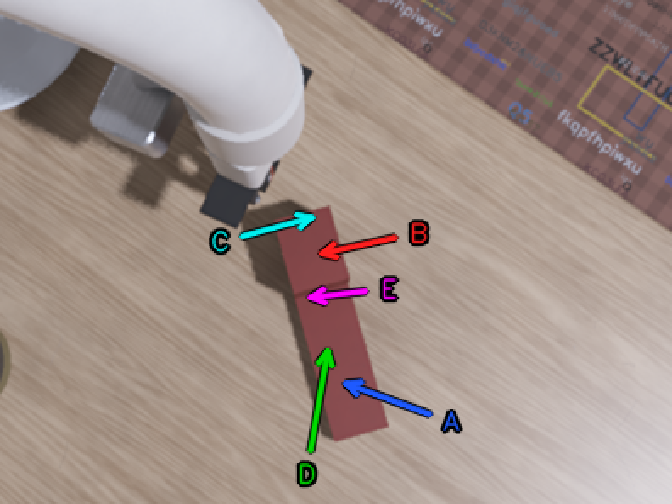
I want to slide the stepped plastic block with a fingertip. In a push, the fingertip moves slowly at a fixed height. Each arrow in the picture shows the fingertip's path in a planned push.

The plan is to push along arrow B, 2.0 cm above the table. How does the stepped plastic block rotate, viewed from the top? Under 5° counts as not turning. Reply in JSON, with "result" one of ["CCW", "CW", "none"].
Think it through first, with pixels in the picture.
The push goes from (394, 237) to (322, 253).
In the picture, it goes mostly left.
The center of mass is at (323, 298).
The push's line passes above the center of mass.
Pushing left, above the center of mass, turns it counterclockwise.
Answer: {"result": "CCW"}
